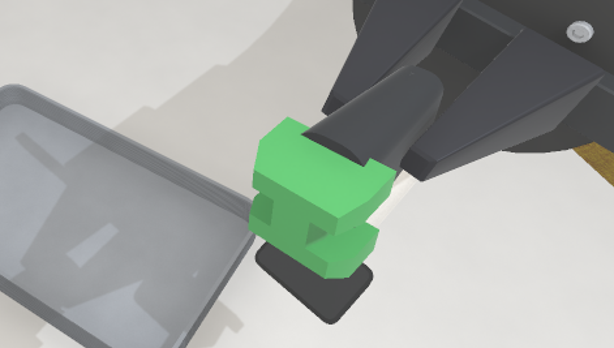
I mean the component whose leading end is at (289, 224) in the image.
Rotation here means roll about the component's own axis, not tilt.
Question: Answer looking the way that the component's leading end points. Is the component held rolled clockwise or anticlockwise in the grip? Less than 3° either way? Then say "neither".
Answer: Clockwise
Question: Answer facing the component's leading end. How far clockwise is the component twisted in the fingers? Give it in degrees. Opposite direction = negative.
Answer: -13
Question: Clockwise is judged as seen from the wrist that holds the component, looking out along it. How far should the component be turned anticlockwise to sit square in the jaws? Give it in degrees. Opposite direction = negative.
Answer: +13
